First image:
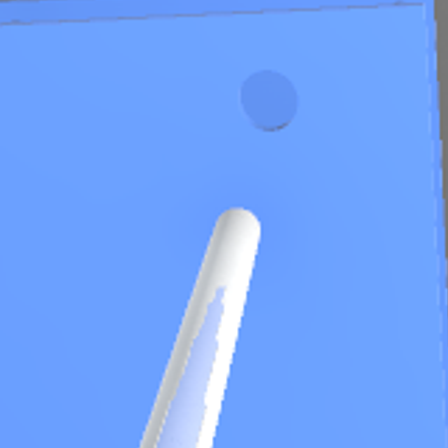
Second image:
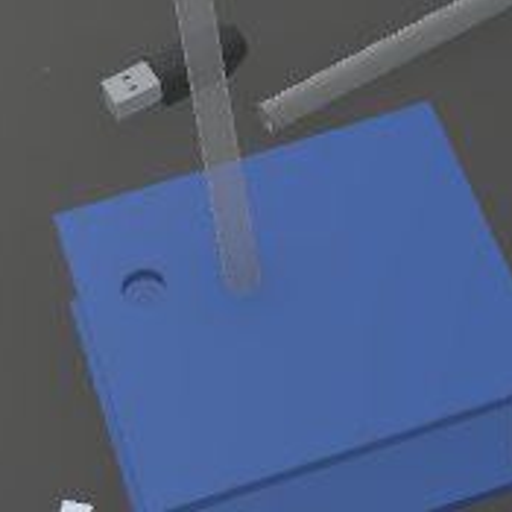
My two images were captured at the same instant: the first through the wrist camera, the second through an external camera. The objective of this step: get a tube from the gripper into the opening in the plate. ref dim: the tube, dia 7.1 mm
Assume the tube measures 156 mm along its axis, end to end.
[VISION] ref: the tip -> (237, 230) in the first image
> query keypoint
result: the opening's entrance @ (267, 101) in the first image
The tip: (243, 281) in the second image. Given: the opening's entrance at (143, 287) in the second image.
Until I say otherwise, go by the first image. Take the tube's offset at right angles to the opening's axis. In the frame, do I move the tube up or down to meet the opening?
up

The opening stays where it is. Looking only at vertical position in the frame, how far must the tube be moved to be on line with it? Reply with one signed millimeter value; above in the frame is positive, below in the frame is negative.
+20.2 mm

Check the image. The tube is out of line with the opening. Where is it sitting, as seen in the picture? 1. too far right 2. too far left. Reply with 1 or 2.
2

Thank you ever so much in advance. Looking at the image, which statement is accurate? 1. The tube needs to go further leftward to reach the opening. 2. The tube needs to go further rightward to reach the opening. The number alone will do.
2

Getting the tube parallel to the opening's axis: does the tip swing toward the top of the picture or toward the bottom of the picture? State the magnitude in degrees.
2° up

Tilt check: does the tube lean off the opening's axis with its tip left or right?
Left
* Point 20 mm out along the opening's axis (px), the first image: (251, 126)
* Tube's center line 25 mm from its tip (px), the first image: (227, 267)
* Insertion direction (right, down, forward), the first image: [0.05, -0.36, 0.93]
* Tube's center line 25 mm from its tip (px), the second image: (228, 199)
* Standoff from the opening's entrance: 0.4 mm
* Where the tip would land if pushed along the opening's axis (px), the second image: (243, 282)
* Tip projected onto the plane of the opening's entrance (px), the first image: (238, 229)

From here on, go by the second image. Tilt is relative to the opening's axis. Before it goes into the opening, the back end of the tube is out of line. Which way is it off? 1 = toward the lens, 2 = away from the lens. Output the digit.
2

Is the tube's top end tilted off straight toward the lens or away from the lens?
Away from the lens, 4 degrees.
